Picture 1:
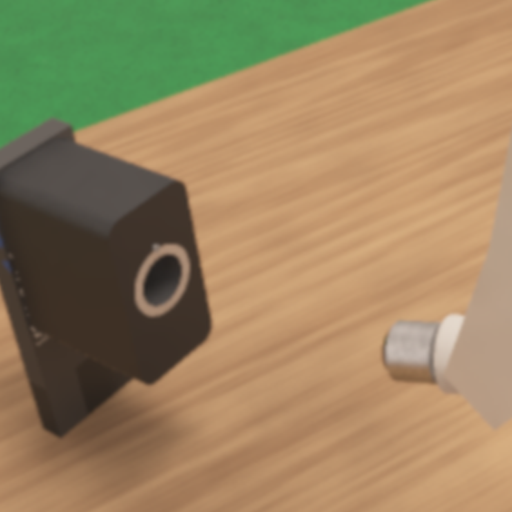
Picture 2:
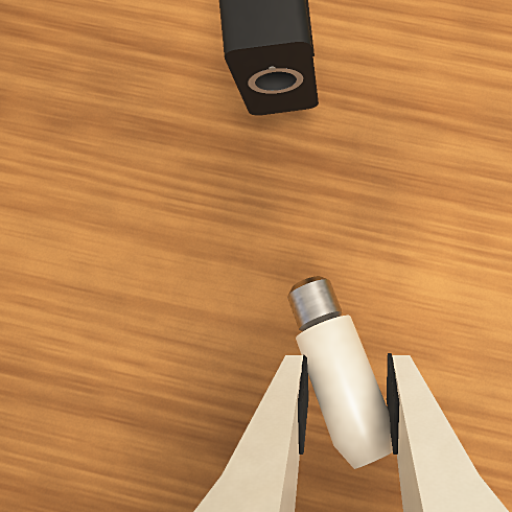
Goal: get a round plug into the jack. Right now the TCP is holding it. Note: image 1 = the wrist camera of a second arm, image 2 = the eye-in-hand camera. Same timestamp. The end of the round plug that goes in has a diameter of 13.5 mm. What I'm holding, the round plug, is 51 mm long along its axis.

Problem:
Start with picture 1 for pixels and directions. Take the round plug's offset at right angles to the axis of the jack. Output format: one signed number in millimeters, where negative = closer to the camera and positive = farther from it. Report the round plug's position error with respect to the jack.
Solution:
-2.7
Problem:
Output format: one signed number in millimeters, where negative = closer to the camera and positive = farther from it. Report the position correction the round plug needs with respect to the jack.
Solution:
2.7
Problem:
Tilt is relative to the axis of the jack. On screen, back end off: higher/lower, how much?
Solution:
Higher, 17°
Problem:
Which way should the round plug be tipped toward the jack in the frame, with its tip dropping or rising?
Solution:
rising
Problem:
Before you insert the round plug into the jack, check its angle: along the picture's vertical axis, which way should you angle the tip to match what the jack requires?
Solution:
Up
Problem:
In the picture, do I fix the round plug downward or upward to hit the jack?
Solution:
Fix it downward in the picture.
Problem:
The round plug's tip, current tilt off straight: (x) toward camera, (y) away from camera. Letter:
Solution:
x
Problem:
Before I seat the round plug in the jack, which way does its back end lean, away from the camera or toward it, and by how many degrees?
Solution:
Away from the camera, by 2 degrees.
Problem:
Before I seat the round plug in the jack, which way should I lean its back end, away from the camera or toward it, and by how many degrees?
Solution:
Toward the camera, by 2 degrees.
